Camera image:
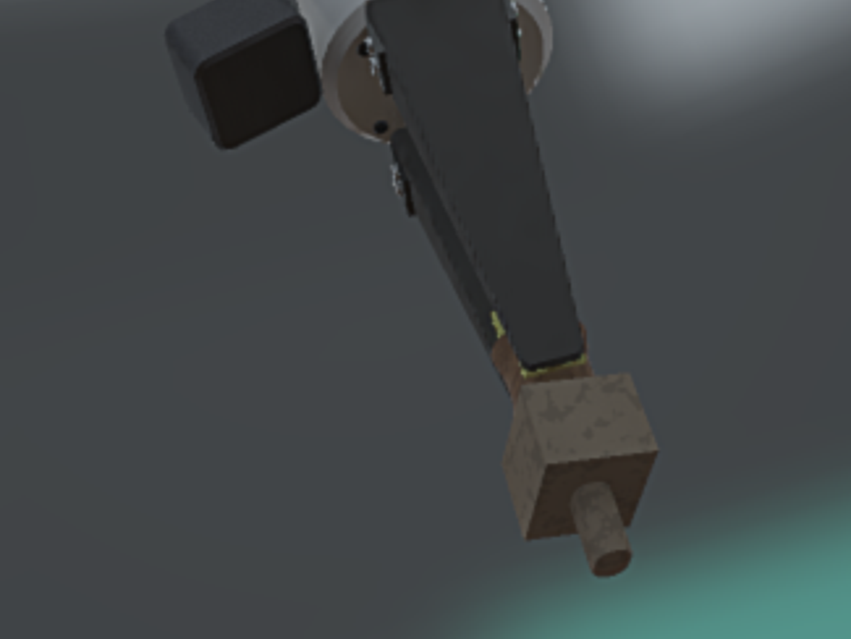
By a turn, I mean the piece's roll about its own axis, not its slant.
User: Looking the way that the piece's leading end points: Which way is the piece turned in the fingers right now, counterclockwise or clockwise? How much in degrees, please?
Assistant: counterclockwise, 13°
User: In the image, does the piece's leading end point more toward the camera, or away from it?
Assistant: toward
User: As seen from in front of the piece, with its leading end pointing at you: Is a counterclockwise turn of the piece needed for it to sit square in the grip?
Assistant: yes
